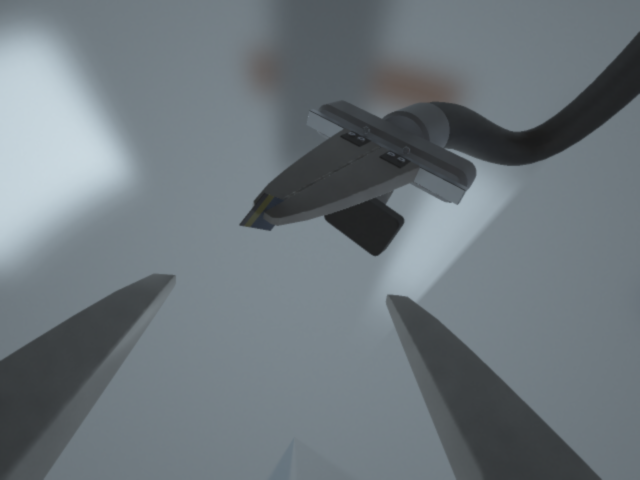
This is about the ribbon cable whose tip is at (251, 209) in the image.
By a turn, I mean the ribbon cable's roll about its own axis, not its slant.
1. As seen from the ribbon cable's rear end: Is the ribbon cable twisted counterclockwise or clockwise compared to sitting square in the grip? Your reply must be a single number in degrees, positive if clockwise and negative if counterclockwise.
-9
